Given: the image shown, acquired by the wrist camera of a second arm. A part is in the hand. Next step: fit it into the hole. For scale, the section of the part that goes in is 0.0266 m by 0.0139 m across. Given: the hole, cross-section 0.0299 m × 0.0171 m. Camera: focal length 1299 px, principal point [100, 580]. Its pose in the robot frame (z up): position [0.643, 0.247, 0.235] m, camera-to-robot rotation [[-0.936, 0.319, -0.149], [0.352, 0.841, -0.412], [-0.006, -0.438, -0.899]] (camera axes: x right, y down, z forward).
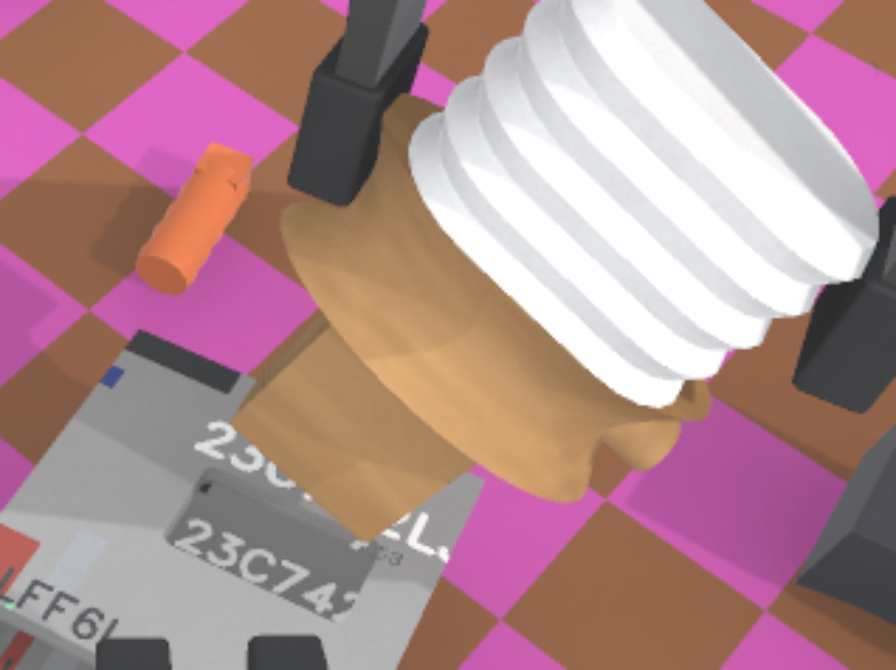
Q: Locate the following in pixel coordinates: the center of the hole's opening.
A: [272, 541]
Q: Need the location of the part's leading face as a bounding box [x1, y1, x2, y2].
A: [230, 378, 385, 542]
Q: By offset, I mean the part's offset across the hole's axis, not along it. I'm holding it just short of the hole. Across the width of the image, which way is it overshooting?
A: To the right.
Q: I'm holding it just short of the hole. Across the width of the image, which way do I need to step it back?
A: To the left.
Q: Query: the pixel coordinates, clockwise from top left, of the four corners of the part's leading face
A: [261, 378], [385, 490], [360, 542], [230, 425]
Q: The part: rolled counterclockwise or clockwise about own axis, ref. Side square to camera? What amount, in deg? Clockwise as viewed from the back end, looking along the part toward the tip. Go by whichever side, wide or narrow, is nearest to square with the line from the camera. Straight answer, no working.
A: Counterclockwise, 13°
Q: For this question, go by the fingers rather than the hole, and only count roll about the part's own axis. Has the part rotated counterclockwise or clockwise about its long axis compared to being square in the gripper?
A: Counterclockwise
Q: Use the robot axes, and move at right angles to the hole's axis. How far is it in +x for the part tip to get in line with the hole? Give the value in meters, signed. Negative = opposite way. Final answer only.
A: +0.0053
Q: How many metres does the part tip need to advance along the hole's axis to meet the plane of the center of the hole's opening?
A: 0.0131 m
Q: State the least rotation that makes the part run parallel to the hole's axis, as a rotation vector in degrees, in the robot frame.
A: [11, 24, 4]
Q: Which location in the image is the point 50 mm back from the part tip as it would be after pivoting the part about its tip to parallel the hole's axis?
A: [399, 181]
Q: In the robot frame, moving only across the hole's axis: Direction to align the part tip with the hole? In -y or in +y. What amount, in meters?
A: +y, 0.0040 m
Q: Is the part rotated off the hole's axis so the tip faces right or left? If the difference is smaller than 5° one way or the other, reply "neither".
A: Left
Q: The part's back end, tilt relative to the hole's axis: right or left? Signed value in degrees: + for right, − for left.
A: +26
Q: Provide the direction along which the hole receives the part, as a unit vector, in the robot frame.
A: [0.12, 0.10, -0.99]
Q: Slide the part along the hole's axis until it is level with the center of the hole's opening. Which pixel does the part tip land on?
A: [293, 512]
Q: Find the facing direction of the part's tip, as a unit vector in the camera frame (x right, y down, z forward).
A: [-0.51, 0.46, 0.73]
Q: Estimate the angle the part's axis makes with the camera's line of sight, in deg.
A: 54°
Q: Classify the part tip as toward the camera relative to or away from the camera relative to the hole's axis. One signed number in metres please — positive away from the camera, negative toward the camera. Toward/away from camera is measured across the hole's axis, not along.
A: +0.0065
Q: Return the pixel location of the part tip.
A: [310, 458]
